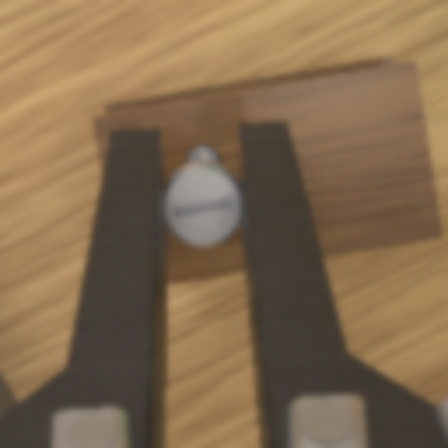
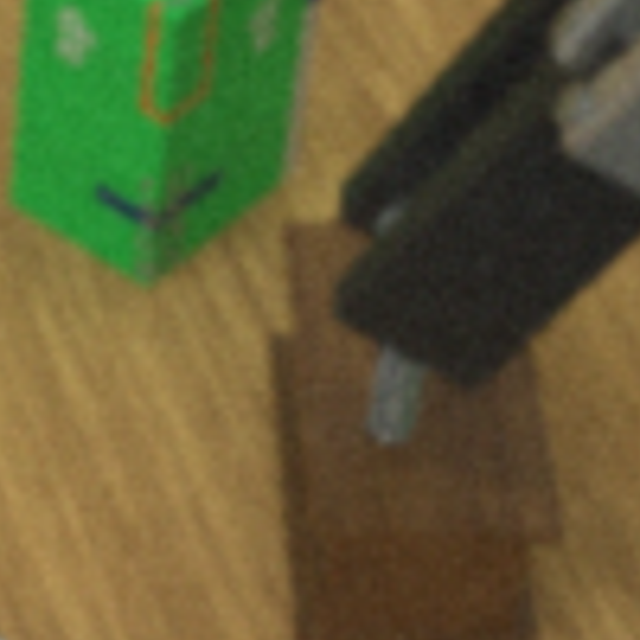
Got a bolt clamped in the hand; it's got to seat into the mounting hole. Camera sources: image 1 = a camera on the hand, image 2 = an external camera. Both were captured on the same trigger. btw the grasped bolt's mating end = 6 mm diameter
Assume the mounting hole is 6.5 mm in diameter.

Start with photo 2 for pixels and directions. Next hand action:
It's lined up and straight, so slide it straight in.
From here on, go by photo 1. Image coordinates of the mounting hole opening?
(203, 163)
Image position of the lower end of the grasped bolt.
(202, 163)
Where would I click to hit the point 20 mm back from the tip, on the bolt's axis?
(202, 185)
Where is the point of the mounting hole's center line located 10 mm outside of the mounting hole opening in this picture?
(203, 174)
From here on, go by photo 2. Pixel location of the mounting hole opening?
(391, 428)
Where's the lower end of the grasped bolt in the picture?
(391, 427)
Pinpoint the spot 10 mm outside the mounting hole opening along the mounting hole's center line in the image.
(400, 372)
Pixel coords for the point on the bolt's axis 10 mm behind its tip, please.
(400, 372)
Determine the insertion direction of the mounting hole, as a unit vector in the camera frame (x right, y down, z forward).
[-0.07, 0.77, 0.63]
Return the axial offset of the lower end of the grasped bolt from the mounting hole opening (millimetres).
0.2
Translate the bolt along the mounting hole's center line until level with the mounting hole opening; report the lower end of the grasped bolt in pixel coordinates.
(390, 428)
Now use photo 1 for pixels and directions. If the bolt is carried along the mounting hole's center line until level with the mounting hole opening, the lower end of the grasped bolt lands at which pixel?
(202, 163)
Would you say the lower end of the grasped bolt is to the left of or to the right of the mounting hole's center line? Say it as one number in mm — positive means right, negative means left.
-0.1
